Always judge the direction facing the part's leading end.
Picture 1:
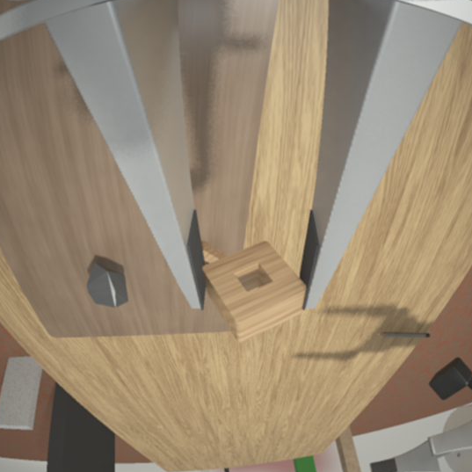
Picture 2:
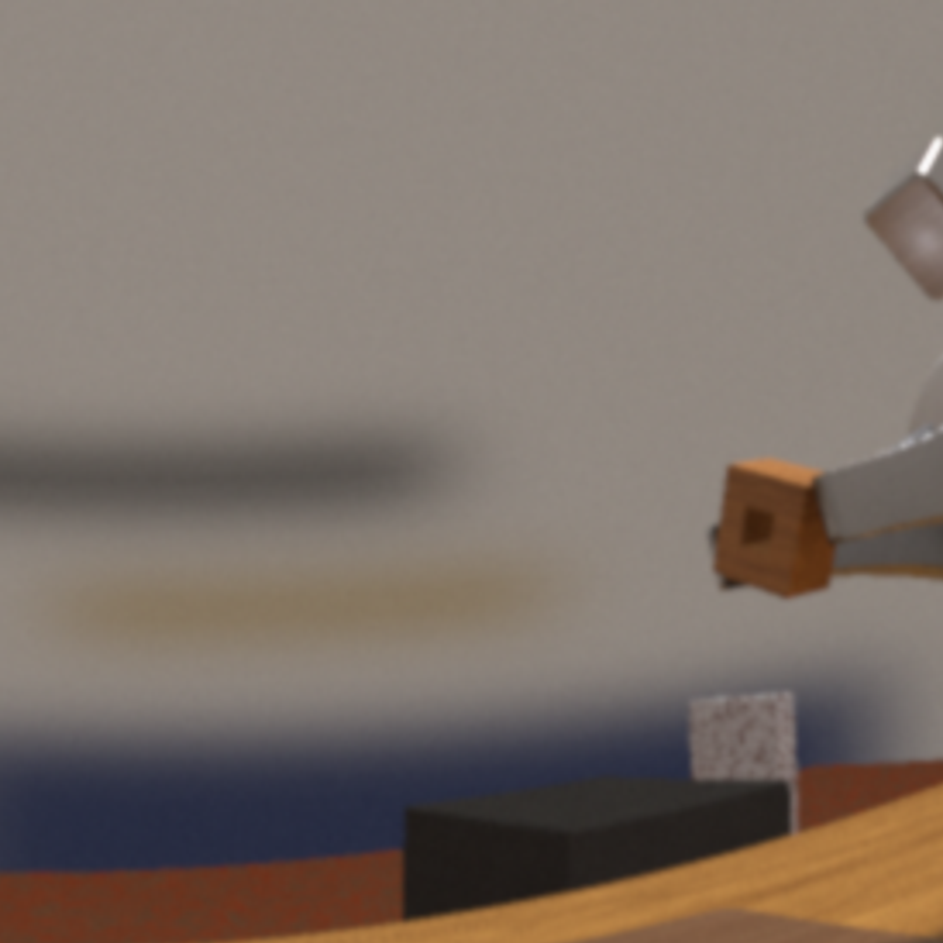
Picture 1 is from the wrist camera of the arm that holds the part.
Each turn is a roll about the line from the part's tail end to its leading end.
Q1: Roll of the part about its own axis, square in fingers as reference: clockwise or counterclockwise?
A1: clockwise
